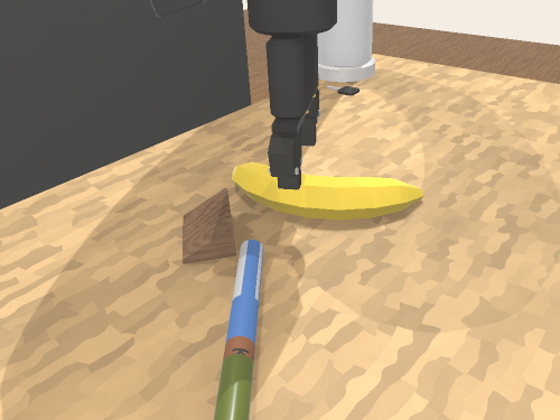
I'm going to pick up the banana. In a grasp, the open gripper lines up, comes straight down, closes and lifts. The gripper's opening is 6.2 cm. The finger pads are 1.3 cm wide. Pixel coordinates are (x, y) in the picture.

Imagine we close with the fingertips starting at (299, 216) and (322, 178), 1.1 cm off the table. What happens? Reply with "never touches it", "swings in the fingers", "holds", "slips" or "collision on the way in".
holds
